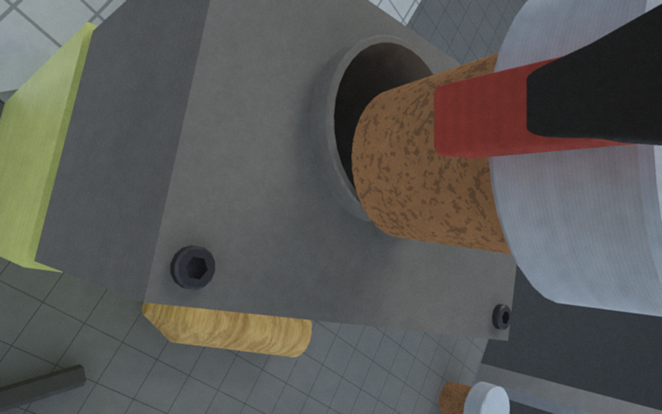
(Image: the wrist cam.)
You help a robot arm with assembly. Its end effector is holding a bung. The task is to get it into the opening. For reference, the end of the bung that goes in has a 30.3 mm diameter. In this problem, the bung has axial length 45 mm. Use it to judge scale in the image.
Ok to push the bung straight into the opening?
Not yet. Swing the bung's back end 2° toward the camera, pivoting on its leading end. Shift the bung 6.3 mm up in the image. Then slide it straight in.
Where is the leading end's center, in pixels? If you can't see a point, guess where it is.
(403, 163)
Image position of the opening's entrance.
(398, 129)
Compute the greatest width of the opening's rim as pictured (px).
173 px
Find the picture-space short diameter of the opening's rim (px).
115 px
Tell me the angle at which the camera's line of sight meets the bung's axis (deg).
51°
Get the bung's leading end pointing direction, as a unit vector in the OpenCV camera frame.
[-0.68, 0.01, 0.74]
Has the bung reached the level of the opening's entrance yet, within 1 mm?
yes
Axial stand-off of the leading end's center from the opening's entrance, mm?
0.6 mm
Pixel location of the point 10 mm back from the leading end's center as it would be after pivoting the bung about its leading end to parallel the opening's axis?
(449, 159)
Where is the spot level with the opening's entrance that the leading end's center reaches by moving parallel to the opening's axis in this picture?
(401, 164)
